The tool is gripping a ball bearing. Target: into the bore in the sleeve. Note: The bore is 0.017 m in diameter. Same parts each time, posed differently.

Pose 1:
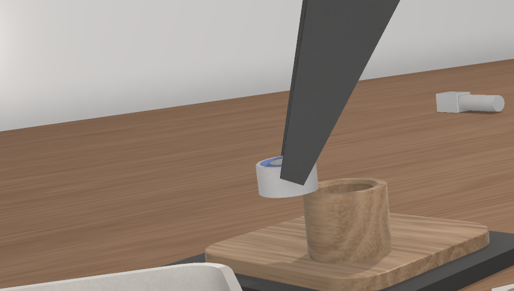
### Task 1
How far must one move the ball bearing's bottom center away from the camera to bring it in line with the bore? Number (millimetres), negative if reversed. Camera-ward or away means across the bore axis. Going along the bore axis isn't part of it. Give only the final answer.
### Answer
1.4
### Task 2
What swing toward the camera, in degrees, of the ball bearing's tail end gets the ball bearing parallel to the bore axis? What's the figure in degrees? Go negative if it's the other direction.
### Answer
-2.2
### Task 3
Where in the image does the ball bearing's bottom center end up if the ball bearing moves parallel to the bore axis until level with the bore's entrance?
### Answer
(288, 192)
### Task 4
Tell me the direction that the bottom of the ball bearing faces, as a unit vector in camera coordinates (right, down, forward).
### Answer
[0.12, 0.98, 0.17]

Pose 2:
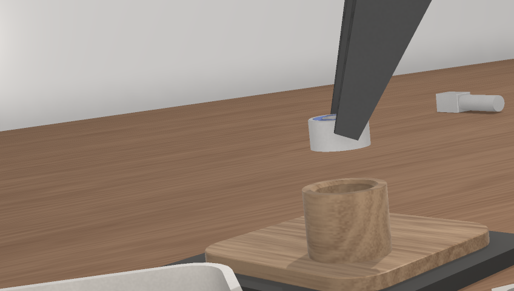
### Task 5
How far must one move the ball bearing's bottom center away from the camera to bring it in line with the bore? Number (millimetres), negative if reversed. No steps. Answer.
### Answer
0.0
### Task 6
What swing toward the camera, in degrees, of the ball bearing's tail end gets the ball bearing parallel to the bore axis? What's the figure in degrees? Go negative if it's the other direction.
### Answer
0.0
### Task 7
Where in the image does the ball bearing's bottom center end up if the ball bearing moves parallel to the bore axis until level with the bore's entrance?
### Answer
(344, 186)
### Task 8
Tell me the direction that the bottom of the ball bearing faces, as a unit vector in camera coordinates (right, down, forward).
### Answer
[0.10, 0.99, 0.13]

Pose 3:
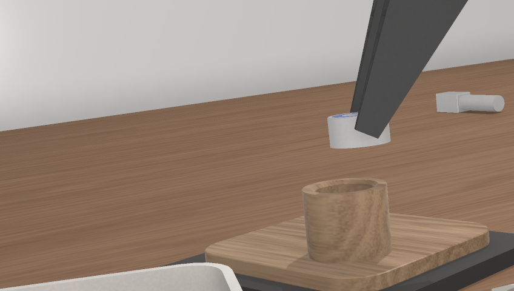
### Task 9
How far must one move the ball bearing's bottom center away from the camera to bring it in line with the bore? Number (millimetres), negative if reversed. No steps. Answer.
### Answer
0.1
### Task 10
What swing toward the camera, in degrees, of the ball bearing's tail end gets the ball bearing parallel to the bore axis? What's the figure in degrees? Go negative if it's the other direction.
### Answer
2.1
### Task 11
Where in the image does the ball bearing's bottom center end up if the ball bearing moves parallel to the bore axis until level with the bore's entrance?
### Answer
(363, 184)
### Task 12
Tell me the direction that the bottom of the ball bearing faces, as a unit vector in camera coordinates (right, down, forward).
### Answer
[0.11, 0.99, 0.10]

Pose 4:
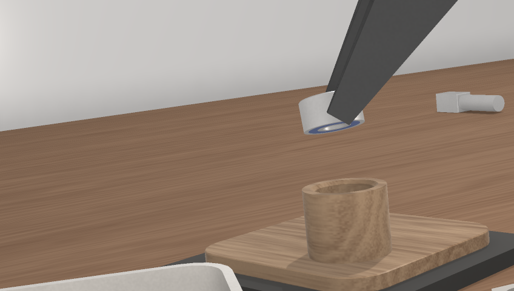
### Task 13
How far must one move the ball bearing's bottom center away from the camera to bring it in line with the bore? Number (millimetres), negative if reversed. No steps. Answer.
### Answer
6.2
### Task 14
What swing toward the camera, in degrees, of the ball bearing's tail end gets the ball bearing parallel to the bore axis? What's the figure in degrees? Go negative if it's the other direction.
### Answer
15.7
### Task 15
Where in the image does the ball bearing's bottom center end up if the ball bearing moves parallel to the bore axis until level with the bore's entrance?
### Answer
(339, 190)
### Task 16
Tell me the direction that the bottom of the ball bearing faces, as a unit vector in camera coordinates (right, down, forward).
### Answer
[0.18, 0.97, -0.15]

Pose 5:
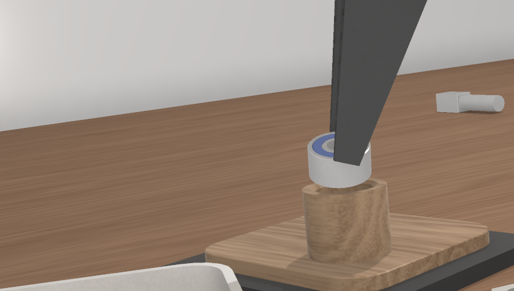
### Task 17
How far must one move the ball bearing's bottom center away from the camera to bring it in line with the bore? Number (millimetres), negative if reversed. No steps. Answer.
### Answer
10.0
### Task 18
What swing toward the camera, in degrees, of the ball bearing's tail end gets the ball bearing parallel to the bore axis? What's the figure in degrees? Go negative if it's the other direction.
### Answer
-18.9
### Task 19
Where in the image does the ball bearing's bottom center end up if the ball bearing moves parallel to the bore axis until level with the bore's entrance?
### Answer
(341, 193)
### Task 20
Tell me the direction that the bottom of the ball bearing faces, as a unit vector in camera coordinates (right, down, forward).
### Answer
[0.08, 0.89, 0.45]

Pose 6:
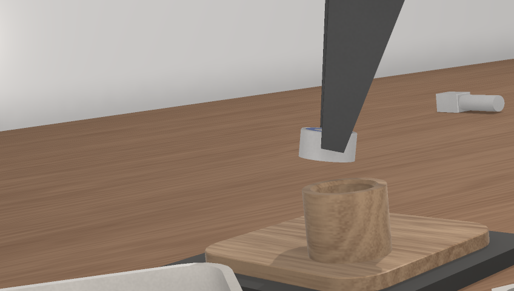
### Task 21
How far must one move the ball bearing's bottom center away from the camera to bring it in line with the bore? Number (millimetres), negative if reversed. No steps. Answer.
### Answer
-16.9
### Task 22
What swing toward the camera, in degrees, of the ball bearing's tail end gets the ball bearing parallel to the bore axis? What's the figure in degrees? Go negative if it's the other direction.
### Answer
2.5
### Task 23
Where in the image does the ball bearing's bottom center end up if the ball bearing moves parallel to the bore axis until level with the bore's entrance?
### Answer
(328, 176)
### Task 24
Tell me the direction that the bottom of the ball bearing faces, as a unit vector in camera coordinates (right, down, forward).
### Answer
[-0.08, 0.99, 0.10]

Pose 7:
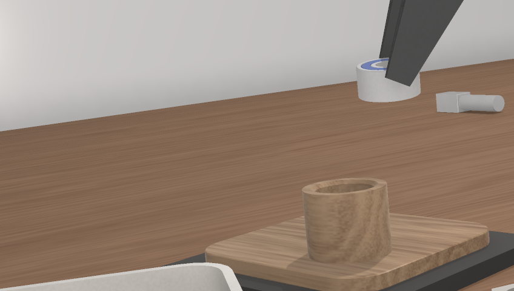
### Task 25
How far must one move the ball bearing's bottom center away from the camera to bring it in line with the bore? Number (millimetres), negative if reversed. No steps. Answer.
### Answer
3.4
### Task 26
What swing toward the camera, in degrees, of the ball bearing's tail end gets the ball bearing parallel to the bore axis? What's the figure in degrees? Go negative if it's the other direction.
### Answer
-8.8
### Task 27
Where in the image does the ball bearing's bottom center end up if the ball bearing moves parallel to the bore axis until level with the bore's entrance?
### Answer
(396, 184)
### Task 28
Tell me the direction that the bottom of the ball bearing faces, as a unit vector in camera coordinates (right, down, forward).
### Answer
[0.11, 0.95, 0.28]
